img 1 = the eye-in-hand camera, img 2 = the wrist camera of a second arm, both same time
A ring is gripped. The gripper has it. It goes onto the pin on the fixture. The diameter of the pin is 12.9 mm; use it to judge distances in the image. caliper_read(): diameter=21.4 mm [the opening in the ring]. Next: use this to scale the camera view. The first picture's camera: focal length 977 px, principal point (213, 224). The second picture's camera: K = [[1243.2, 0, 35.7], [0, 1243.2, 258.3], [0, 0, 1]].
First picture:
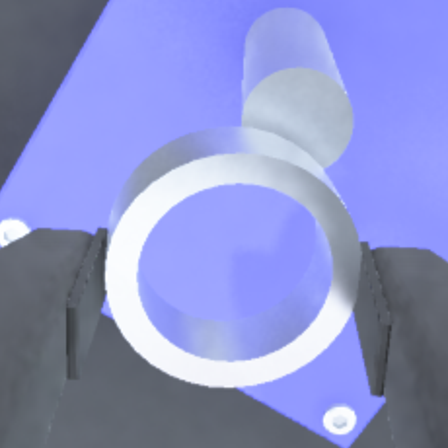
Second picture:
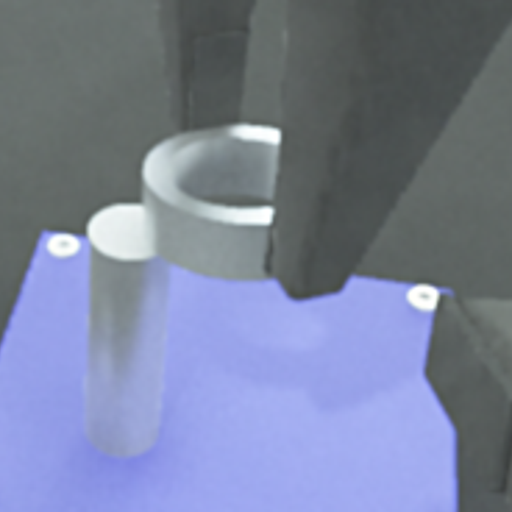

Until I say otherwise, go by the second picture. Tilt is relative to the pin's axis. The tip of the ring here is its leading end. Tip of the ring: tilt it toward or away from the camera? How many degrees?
Away, 6.9°

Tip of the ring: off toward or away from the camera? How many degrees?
Toward, 6.9°

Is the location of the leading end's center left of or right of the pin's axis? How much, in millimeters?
Right, 15.6 mm

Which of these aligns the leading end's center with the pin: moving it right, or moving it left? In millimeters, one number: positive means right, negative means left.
-15.6

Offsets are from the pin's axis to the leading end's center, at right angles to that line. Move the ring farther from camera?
Yes

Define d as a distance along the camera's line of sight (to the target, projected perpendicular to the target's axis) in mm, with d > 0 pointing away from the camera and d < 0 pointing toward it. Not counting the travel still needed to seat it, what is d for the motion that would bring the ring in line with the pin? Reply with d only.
1.2

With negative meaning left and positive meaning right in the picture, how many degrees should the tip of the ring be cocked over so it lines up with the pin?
-1.9°

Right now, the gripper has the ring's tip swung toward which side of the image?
Right
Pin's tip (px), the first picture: (297, 123)
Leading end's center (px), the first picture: (226, 239)
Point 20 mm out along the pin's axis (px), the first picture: (306, 178)
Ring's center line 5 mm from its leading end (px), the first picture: (230, 257)
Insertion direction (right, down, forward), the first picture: [0.04, -0.36, 0.93]
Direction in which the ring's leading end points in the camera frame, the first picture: [-0.09, -0.38, 0.92]
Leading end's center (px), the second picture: (237, 230)
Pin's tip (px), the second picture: (131, 231)
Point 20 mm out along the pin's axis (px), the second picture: (137, 120)
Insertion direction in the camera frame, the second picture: [0.01, 0.76, 0.65]
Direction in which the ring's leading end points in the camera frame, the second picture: [0.03, 0.84, 0.55]
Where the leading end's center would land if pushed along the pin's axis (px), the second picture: (236, 245)
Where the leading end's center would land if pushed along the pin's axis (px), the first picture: (227, 231)

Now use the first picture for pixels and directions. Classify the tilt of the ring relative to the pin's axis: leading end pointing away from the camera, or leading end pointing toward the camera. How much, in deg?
Toward, 1.7 degrees
